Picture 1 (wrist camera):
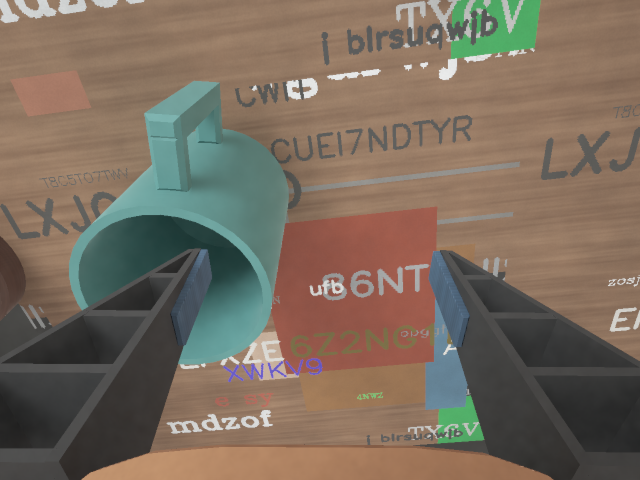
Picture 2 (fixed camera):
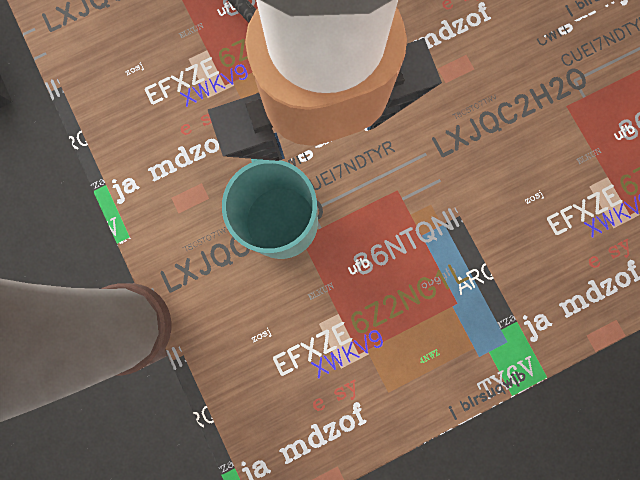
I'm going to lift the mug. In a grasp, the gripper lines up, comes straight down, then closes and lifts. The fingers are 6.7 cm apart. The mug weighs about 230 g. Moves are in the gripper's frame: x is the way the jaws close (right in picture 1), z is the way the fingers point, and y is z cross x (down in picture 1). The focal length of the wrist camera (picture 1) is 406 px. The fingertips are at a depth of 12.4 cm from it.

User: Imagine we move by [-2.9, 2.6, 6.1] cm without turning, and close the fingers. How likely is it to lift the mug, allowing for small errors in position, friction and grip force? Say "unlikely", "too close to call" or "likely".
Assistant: likely

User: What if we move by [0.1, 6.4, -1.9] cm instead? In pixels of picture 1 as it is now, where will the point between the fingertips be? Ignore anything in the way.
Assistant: [320, 448]

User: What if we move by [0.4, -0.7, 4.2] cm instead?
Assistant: [330, 187]
